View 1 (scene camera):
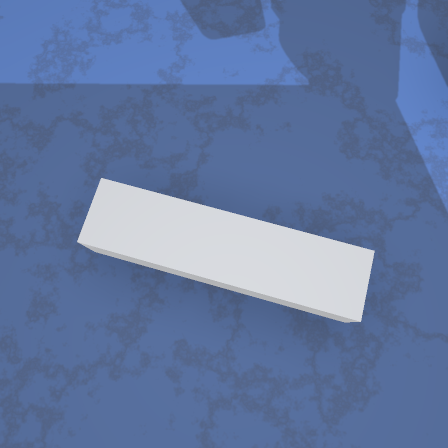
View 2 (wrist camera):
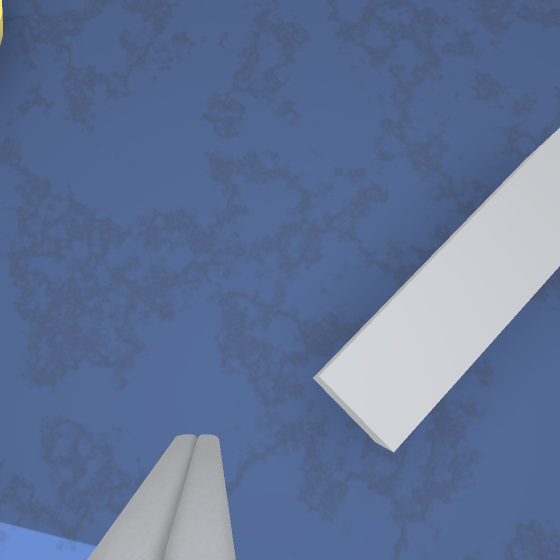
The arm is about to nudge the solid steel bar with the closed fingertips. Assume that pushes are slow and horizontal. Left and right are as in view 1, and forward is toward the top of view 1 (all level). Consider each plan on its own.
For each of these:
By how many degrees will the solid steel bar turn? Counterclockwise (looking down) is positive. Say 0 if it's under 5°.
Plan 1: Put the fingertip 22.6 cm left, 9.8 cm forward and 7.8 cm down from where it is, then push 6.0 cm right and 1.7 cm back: 0
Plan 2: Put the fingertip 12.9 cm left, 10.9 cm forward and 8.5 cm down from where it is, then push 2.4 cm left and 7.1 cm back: 39
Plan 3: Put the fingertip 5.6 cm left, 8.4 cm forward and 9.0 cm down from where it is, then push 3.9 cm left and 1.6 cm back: -11
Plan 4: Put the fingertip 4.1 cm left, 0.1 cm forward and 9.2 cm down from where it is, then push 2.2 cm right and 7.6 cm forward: 26
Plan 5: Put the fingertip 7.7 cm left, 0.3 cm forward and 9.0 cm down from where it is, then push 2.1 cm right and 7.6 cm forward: 40
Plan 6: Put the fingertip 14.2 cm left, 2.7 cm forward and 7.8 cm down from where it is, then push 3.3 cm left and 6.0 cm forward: -20
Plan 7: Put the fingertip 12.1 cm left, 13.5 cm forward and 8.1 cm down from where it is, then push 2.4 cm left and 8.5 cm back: 31
